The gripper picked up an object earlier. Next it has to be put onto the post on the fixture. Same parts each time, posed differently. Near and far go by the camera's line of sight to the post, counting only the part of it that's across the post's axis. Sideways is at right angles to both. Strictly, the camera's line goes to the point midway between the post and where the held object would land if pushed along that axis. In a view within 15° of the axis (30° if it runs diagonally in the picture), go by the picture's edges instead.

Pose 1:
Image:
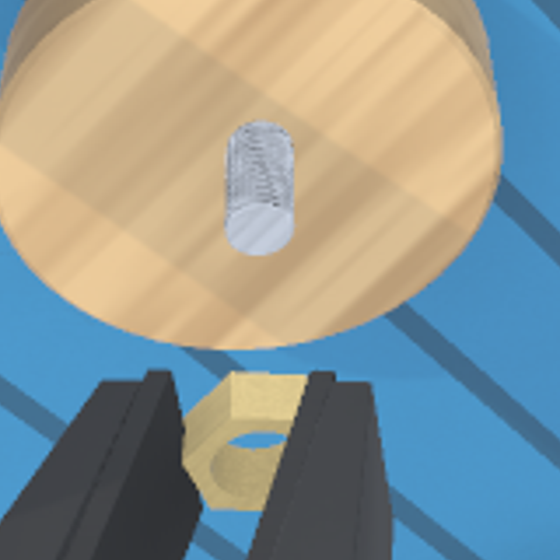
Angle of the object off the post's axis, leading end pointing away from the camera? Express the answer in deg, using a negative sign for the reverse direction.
0

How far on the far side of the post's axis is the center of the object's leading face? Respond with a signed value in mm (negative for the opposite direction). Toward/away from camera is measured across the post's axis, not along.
0.3

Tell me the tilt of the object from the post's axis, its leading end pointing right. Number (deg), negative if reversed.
0

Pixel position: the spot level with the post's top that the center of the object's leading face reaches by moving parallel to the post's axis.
[259, 234]

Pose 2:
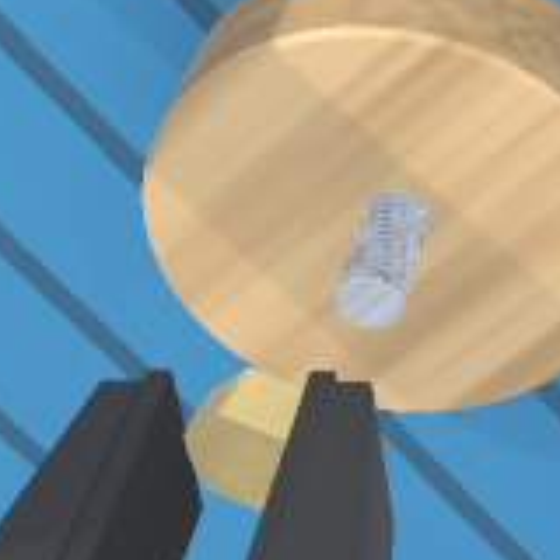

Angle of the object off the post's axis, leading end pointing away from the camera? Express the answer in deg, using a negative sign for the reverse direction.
-8

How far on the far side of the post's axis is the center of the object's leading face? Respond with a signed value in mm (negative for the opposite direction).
-2.4

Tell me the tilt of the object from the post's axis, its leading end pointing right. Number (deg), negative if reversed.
12

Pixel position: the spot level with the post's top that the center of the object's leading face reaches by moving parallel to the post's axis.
[328, 271]

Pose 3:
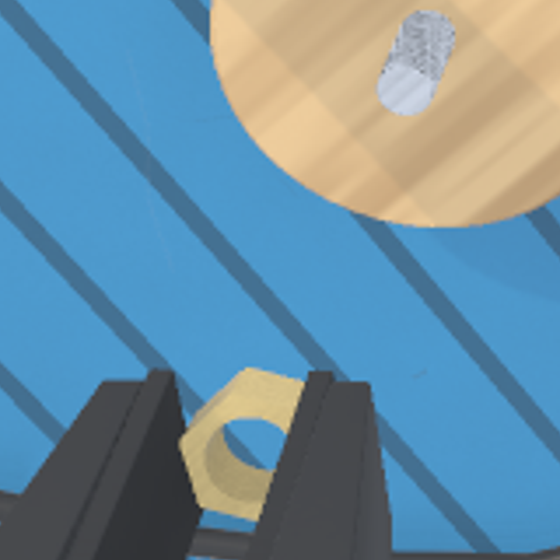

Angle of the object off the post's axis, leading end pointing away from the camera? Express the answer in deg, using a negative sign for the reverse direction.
14

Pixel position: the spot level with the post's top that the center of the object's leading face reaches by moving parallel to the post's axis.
[404, 92]

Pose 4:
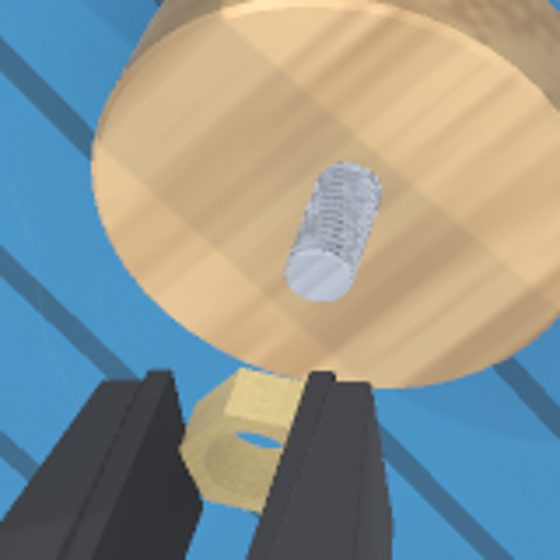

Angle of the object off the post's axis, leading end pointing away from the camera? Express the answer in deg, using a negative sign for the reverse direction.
0

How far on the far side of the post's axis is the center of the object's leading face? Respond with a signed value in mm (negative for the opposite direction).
0.0

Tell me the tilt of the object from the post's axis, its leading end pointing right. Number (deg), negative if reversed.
0

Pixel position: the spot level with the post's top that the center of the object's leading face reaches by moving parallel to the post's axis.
[317, 277]

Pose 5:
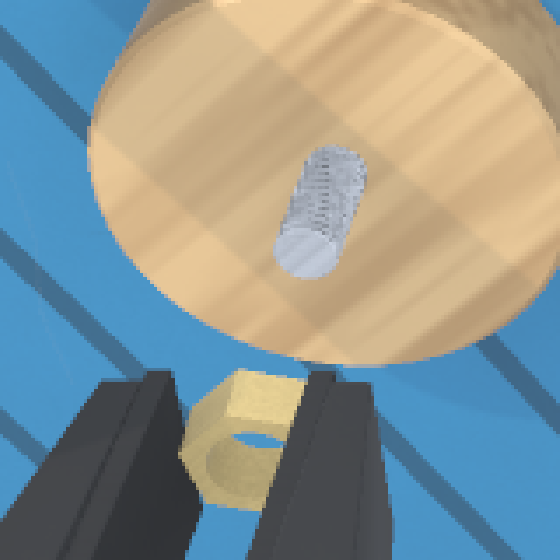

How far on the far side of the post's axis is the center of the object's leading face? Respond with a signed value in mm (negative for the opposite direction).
-3.9

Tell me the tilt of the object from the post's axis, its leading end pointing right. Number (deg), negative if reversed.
-4

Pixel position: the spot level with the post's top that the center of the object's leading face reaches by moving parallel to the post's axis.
[332, 228]

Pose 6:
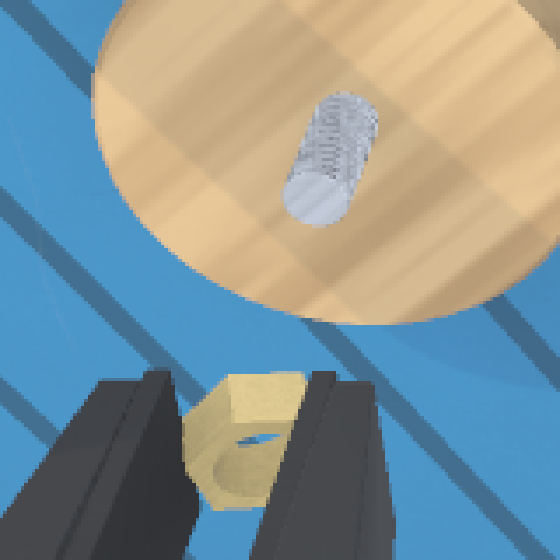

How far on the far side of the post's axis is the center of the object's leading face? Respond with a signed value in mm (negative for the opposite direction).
4.0

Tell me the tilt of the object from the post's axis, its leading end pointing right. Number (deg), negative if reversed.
-21

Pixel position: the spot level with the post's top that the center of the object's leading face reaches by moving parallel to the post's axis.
[320, 239]

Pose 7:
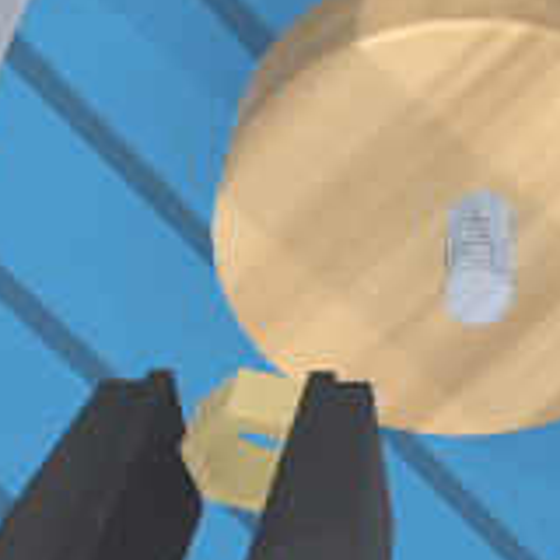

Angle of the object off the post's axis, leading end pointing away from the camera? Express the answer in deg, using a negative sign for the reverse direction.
-6

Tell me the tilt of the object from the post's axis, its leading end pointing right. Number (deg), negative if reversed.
8

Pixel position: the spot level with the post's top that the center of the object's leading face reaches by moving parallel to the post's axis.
[286, 312]

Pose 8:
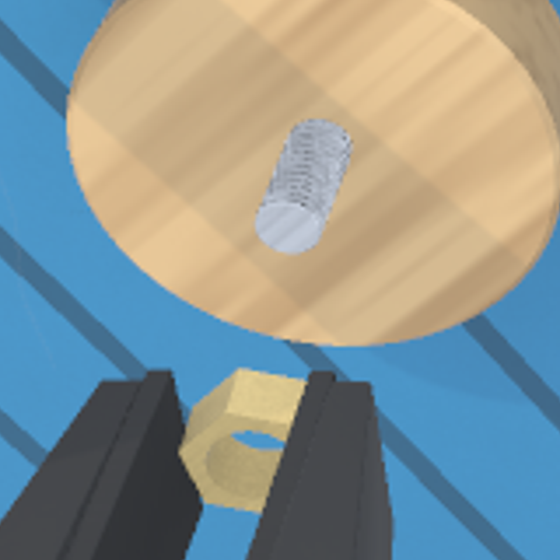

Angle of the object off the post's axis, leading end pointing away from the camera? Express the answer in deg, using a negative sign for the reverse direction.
2

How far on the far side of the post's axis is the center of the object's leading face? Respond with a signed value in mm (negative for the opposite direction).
0.2

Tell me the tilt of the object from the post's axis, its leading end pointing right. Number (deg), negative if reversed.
-3

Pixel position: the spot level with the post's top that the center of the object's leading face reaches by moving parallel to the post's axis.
[328, 244]
